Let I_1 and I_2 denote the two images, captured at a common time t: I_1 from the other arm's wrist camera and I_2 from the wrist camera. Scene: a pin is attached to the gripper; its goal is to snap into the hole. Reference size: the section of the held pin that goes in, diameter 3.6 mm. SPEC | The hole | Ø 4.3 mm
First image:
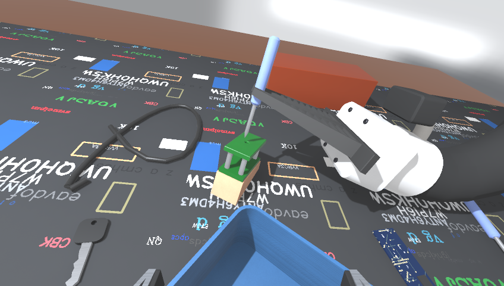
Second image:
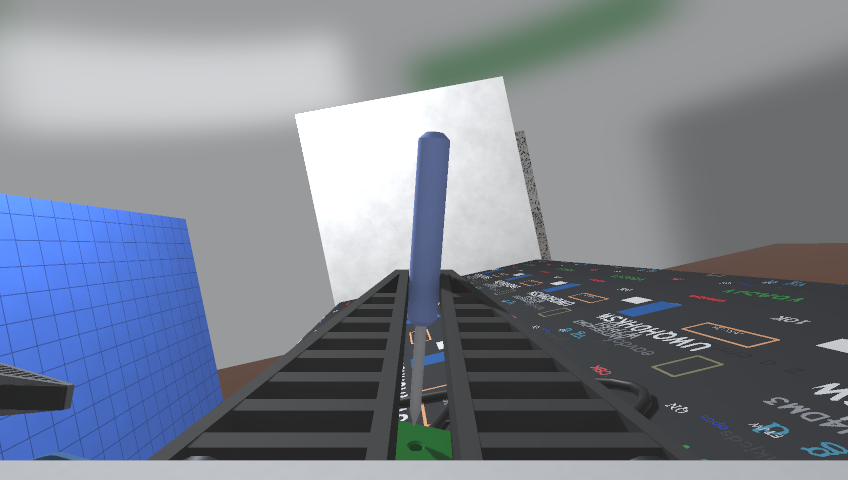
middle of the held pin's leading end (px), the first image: (244, 137)
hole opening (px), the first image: (246, 142)
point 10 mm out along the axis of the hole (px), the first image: (249, 133)
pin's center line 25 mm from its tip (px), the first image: (252, 113)
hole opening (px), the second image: (415, 445)
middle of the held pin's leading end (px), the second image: (414, 425)
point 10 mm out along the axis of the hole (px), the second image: (416, 415)
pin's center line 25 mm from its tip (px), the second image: (419, 351)
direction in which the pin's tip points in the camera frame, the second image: [-0.07, 0.99, 0.11]
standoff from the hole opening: 0.0048 m
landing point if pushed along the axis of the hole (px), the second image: (414, 439)
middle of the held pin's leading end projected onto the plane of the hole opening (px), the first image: (243, 141)

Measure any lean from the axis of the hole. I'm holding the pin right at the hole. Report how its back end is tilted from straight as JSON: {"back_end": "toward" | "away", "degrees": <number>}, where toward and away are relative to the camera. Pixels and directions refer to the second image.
{"back_end": "toward", "degrees": 1.6}

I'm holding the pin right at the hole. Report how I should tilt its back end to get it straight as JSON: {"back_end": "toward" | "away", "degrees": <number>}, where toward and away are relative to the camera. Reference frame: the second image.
{"back_end": "away", "degrees": 1.6}

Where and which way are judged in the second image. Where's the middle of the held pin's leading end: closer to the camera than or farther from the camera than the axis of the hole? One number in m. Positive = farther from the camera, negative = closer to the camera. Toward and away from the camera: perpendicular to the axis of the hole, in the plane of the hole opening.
0.0034

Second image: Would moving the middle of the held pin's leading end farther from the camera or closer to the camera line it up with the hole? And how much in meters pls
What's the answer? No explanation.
0.0034 m closer

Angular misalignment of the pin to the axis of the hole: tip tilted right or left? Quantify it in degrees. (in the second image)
3.5° left

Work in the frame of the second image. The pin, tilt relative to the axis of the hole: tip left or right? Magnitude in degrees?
3.5° left

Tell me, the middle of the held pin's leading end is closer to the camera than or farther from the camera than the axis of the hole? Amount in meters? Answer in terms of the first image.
0.0010 m closer

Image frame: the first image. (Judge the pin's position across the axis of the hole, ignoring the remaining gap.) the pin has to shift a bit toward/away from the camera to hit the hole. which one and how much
away, 1.0 mm
